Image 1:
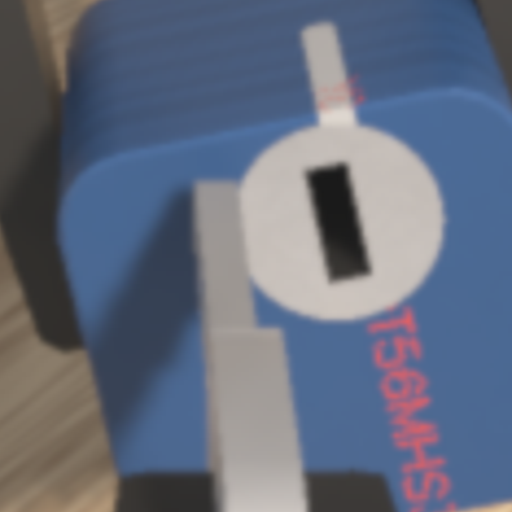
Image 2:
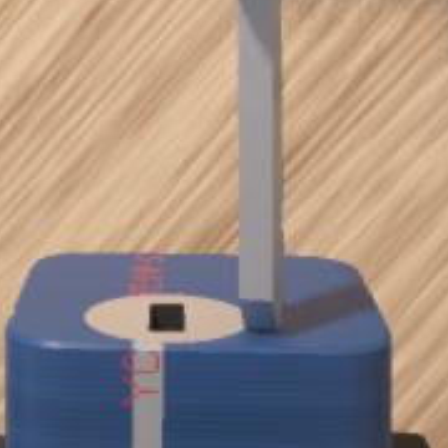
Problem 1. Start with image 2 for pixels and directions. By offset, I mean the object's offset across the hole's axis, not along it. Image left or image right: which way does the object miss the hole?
Image right
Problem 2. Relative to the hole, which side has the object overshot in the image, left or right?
Right
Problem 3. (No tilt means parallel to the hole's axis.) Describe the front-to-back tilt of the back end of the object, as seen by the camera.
Leaning away from the camera
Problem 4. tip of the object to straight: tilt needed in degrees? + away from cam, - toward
+2.5°
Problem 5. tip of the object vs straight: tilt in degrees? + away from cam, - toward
-2.5°
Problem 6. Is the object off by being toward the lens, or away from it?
Toward the lens, 2.1 mm.
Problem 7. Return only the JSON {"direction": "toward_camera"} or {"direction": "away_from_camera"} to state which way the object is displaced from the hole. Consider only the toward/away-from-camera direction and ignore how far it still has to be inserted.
{"direction": "toward_camera"}
